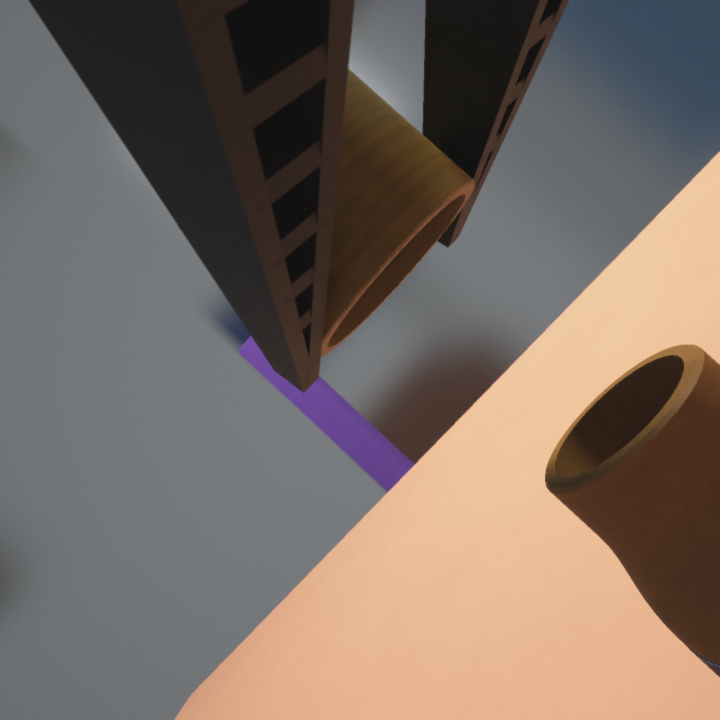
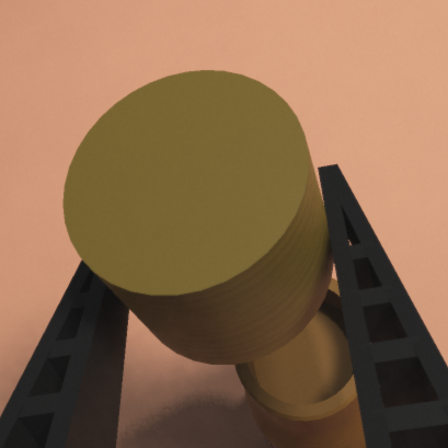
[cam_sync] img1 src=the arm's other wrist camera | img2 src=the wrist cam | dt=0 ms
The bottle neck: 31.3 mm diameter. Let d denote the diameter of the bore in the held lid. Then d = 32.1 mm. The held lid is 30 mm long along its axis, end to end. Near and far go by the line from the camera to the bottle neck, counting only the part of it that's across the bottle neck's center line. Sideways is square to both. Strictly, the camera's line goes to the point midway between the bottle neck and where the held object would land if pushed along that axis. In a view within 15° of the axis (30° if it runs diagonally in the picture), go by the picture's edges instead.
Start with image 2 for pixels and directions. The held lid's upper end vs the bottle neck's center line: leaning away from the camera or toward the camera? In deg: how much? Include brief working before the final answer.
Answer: Leading end at [230, 255]
20 mm back along its center line: [200, 202]
If it were straight, that would be at [200, 202]
The difference has a component of 0.0 px toward the camera
At about 5.52 px/mm, that's 0.0 / 5.52 = 0.0 mm
Its upper end leans asin(0.0 / 20) = 0° that way
Answer: 0 deg

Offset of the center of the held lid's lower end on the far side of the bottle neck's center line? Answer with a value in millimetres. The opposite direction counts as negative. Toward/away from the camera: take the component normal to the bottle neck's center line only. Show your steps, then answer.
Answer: Image 2: leading end at [230, 255], bottle neck at [301, 340]
Image 1: leading end at [396, 273], bottle neck at [615, 415]
Let g be the gap along the axis, d the offset away from image 2's camera, and s the offset to the right in image 2
s ≈ -4.8 mm
In image 2 it looks 17.5 mm out along the axis: 0.33 g + 0.94 d + 0.04 s = 17.5
In image 1 it looks 38.1 mm out along the axis: 0.96 g + 0.16 d + 0.25 s = 38.1
Solving: g = 40.1 mm, d = 4.7 mm
Answer: 4.7

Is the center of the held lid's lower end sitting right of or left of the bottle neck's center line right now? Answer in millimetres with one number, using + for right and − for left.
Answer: -4.8
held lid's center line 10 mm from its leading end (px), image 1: [350, 232]
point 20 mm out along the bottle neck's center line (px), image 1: [519, 329]
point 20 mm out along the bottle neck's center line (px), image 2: [285, 306]
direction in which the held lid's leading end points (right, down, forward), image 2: [0.24, 0.64, 0.73]
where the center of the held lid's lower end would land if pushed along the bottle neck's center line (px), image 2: [272, 331]
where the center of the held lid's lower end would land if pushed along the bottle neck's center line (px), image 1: [586, 446]
